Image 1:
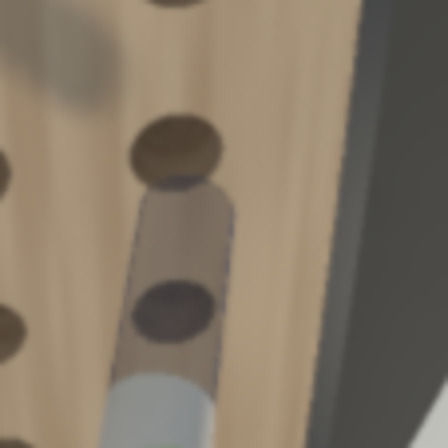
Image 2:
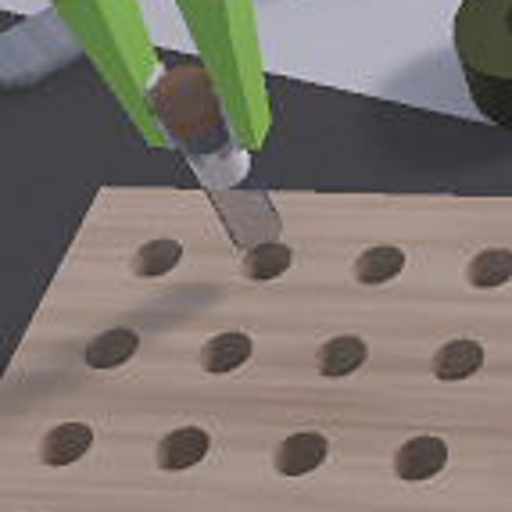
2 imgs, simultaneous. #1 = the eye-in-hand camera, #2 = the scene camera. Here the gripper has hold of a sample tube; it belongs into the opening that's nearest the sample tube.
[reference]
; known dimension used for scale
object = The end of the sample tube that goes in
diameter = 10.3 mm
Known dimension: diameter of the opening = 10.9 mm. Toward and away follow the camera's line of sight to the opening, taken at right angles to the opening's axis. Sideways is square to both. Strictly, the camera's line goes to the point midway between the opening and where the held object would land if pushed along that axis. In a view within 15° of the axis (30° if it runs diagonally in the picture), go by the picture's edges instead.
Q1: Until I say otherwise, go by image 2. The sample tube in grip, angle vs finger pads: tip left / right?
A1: left
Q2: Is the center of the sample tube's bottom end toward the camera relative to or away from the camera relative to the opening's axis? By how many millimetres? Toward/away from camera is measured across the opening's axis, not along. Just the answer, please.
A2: toward, 0.8 mm
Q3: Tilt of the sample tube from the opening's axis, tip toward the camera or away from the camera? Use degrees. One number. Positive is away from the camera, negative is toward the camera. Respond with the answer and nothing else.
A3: 17.1
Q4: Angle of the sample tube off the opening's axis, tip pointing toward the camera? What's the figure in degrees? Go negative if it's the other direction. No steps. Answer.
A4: -17.1
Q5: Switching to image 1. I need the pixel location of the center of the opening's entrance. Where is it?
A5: [176, 153]
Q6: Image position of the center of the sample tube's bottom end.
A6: [188, 206]
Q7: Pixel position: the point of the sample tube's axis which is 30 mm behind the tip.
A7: [157, 426]
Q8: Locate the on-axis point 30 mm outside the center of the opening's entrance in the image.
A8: [232, 324]
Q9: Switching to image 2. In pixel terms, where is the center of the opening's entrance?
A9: [266, 261]
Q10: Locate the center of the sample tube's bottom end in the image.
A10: [256, 231]
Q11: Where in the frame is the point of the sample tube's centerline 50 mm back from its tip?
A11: [194, 111]
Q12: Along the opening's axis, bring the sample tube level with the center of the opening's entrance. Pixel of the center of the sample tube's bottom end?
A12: [269, 263]
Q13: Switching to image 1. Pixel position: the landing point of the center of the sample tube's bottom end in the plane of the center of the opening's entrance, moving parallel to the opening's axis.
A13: [172, 159]
